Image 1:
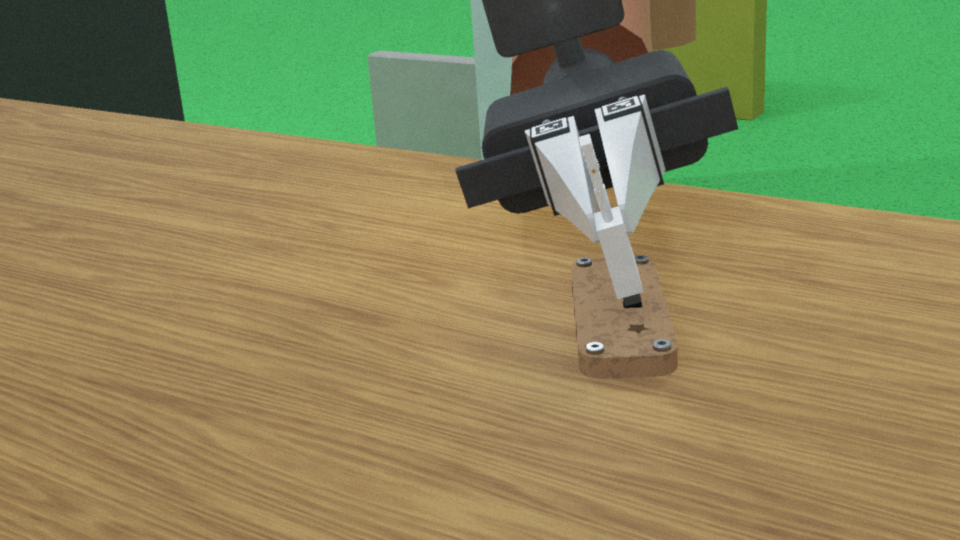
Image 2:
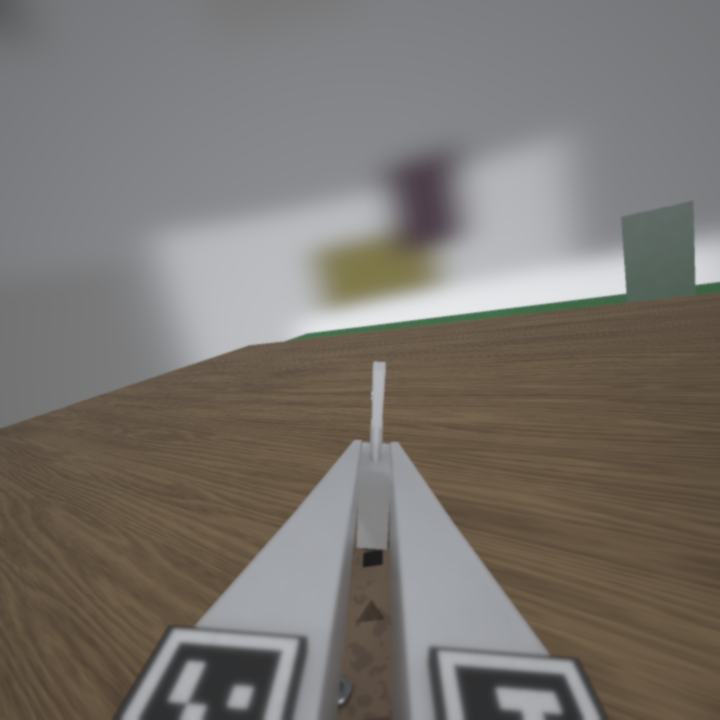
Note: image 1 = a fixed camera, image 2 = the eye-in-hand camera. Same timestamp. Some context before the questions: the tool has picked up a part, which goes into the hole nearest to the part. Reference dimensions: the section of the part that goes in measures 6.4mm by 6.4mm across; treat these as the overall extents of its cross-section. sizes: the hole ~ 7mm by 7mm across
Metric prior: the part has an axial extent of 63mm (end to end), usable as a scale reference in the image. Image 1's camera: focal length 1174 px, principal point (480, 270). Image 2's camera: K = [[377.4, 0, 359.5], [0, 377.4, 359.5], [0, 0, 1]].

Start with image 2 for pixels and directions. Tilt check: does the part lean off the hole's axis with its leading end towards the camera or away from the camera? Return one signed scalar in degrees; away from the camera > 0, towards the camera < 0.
3
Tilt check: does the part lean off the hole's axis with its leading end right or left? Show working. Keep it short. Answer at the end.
Leading end at (371, 544)
50 mm back along its center line: (377, 407)
If it were straight, that would be at (339, 409)
The difference has a component of 37.3 px right
At about 3.17 px/mm, that's 37.3 / 3.17 = 11.8 mm
Its top leans asin(11.8 / 50) = 14° that way, so its leading end points left
So: left
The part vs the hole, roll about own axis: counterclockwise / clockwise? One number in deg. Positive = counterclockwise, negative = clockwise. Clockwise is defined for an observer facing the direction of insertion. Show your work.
Across its leading end, its midline runs from (362, 543) to (381, 544)
Matched to the hole, that would run from (362, 543) to (381, 544)
So it's rolled about 0°
So: 0
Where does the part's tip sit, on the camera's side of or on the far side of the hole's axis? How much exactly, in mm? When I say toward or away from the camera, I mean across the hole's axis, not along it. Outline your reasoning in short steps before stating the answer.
Image 2: leading end at (371, 544), hole at (372, 558)
Image 1: leading end at (632, 300), hole at (632, 304)
Let g be the gap along the axis, d the offset away from image 2's camera, and s the offset to the right in image 2
s ≈ 0.8 mm
In image 2 it looks 4.3 mm out along the axis: 0.77 g + 0.64 d = 4.3
In image 1 it looks 1.3 mm out along the axis: 0.91 g - 0.39 d - 0.11 s = 1.3
Solving: g = 2.9 mm, d = 3.2 mm
So: far side, 3.2 mm
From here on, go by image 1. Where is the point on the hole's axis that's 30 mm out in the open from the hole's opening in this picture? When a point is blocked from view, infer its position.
(631, 228)
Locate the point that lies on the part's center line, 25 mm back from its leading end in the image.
(614, 239)
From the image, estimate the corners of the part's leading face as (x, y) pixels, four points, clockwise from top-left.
(623, 299), (640, 294), (642, 301), (624, 306)
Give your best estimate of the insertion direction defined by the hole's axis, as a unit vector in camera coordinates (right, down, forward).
[0.07, 0.93, 0.37]
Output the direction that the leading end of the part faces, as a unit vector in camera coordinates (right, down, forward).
[0.31, 0.89, 0.34]
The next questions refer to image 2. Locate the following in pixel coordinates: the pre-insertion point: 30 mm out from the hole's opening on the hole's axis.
(353, 479)
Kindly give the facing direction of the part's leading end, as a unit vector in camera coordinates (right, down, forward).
[-0.03, 0.97, 0.24]
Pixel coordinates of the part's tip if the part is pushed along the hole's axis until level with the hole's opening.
(373, 551)
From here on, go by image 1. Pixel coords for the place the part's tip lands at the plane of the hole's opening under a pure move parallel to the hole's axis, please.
(632, 307)
